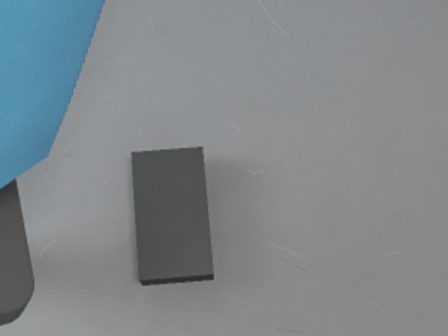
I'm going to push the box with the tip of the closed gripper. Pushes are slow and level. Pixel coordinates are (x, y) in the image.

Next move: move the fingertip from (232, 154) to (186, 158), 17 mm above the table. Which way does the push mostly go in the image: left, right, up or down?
left

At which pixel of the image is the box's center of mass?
(172, 216)

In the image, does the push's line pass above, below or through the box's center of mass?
Above it

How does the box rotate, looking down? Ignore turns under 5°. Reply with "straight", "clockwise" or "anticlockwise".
anticlockwise
